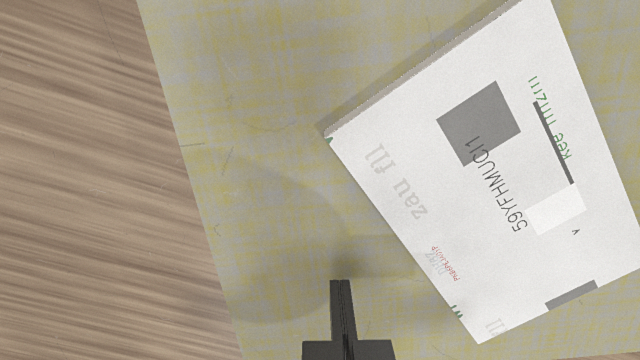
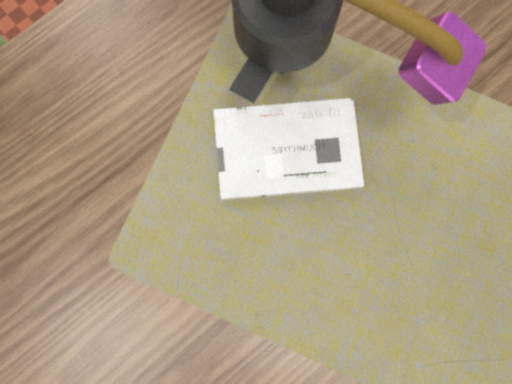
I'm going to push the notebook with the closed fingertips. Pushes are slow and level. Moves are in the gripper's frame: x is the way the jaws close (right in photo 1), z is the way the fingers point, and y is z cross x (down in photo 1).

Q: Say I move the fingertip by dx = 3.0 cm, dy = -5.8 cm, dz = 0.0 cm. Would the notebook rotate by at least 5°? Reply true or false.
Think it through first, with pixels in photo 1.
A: The push goes from (339, 292) to (418, 175).
In photo 1, it goes mostly up.
The center of mass is at (496, 199).
The push's line passes left of the center of mass.
Pushing up, left of the center of mass, turns it clockwise.
Answer: true
